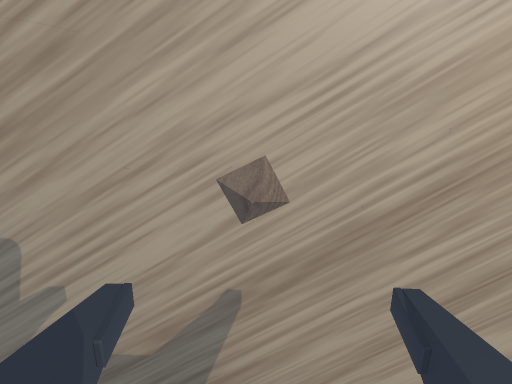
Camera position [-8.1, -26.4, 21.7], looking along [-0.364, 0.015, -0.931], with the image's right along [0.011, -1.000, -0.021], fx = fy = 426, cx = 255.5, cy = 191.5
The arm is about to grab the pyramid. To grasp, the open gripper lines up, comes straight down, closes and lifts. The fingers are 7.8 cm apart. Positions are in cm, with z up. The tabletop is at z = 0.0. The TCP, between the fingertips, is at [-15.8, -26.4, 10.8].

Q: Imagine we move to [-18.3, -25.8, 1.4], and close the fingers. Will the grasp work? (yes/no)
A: no

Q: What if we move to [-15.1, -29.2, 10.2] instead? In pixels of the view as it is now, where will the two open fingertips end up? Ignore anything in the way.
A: [226, 264] and [478, 268]

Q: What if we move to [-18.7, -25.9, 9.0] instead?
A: [140, 332] and [352, 336]
